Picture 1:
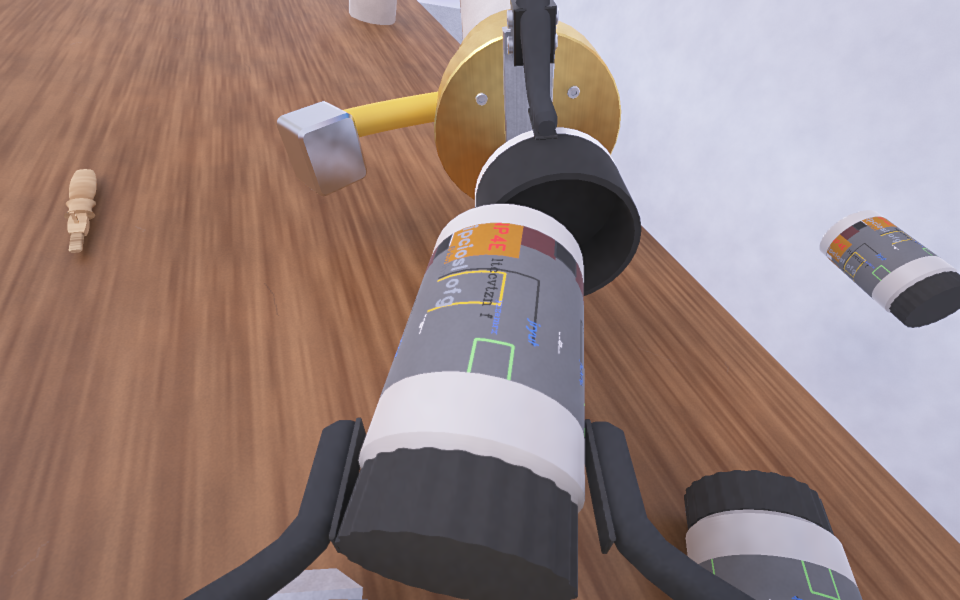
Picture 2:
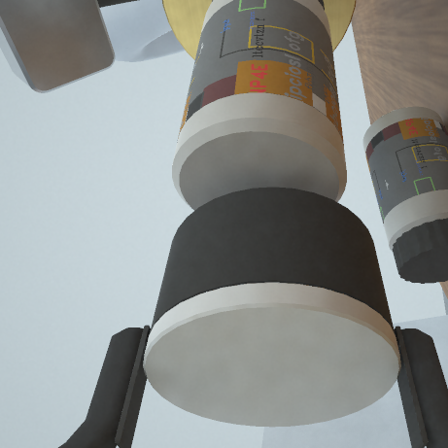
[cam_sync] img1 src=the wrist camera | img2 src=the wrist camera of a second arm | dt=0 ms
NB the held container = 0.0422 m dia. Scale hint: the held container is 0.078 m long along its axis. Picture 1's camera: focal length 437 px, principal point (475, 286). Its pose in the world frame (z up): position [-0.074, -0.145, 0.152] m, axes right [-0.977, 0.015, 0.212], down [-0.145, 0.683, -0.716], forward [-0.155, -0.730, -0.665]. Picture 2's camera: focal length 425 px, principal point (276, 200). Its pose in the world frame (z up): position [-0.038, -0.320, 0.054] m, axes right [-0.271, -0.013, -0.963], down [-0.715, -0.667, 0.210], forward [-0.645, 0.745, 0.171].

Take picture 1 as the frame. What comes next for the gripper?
Swing the held container's tail end 10.4° right, pivoting on its leading end. Shift the held container 15.2 mm right and 5.7 mm farther from the camera. Then guide it straight in.
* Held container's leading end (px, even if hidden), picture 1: (507, 261)
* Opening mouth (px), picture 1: (557, 246)
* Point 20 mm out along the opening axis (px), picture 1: (568, 291)
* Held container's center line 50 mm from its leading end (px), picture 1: (480, 419)
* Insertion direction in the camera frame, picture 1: [-0.01, -0.69, 0.72]
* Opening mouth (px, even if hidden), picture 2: (273, 264)
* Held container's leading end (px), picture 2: (259, 190)
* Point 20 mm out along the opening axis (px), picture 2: (273, 209)
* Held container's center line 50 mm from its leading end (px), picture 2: (265, 65)
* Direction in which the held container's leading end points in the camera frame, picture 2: [-0.01, 0.79, -0.61]
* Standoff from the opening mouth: 9.8 mm
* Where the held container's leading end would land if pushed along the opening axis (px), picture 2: (258, 218)
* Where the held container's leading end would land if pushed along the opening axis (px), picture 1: (505, 240)

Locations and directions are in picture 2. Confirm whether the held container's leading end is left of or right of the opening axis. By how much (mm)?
Left, 3.8 mm

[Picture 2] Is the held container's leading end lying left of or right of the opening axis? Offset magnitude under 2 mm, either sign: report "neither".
Left
